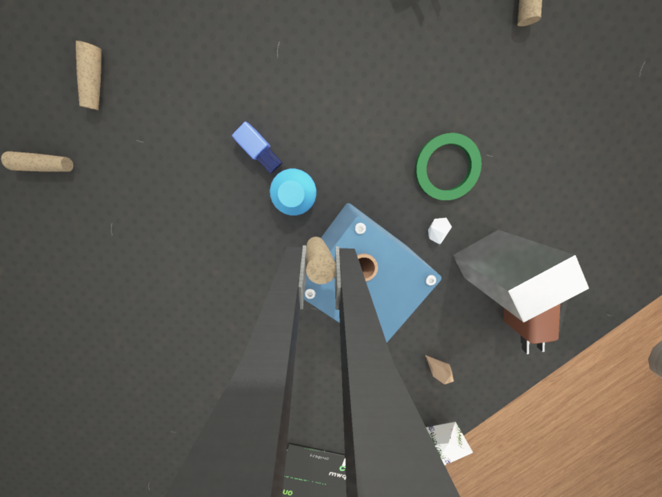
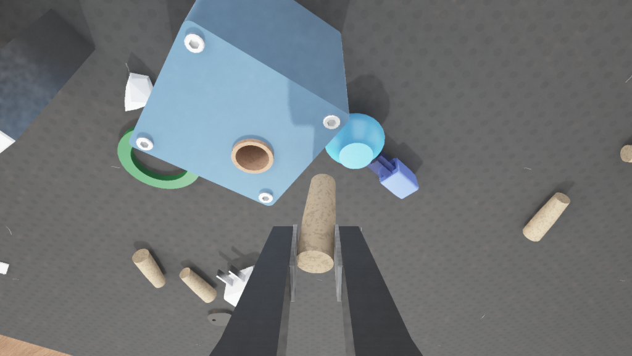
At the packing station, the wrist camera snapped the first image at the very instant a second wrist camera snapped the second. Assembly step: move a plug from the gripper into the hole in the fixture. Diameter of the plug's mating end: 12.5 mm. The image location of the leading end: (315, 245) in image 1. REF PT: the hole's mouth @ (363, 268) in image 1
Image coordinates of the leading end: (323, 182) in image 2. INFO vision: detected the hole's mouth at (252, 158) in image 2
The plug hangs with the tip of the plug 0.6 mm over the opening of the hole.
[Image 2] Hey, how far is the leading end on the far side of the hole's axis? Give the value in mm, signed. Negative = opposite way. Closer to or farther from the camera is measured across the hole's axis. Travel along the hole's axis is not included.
10.1
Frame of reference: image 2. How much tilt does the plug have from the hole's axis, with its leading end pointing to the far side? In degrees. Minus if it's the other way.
0
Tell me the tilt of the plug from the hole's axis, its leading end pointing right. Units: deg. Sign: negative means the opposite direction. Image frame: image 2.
5
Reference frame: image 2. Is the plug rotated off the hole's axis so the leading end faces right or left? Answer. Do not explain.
Right
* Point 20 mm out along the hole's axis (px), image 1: (369, 281)
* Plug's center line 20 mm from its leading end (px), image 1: (318, 256)
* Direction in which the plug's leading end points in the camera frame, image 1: [-0.11, -0.25, 0.96]
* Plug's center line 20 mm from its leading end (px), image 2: (319, 219)
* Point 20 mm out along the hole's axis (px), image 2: (245, 195)
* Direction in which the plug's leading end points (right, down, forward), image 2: [0.09, -0.68, 0.73]
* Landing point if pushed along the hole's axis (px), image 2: (323, 181)
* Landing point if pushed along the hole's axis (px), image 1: (315, 245)
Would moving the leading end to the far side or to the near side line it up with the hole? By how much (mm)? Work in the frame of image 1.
19.0 mm to the far side
